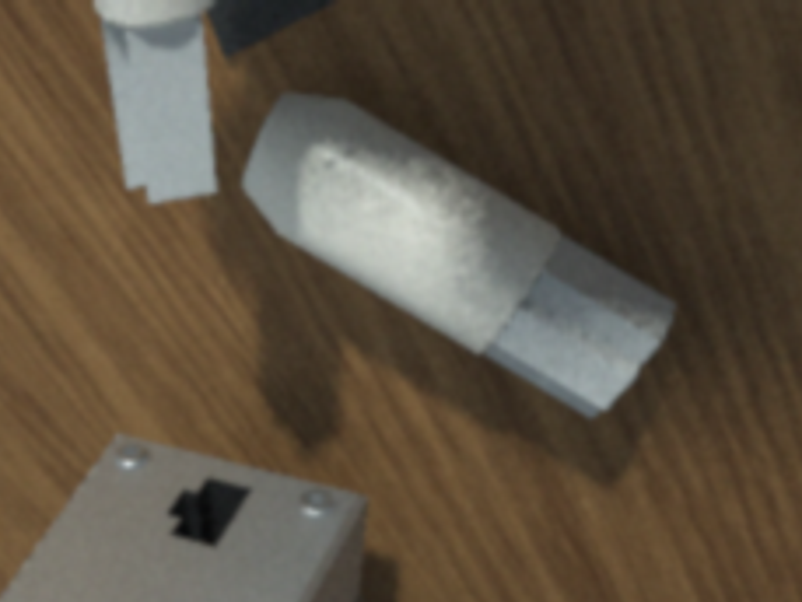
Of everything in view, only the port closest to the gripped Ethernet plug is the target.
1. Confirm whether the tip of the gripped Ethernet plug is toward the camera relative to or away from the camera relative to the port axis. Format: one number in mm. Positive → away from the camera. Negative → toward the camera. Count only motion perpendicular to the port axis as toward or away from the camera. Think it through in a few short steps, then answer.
Leading end at x=180, y=167, port at x=211, y=511
Gap along the axis ≈ 45.4 mm
Pushed straight in, it lands at x=205, y=509
Its miss has a component of 2.5 px away from the camera
Scale that way ≈ 5.09 px/mm
Offset = 2.5 / 5.09 = 0.5 mm
Final answer: +0.5

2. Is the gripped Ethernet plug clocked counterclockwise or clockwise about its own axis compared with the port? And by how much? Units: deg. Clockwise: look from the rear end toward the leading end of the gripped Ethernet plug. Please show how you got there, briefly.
Across its leading end, its midline runs from x=137, y=174 to x=224, y=159
Matched to the port, that would run from x=142, y=162 to x=220, y=171
So it's rolled about 28° counterclockwise
Final answer: counterclockwise, 28°
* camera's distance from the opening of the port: 15.0 cm
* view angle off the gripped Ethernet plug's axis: 62°
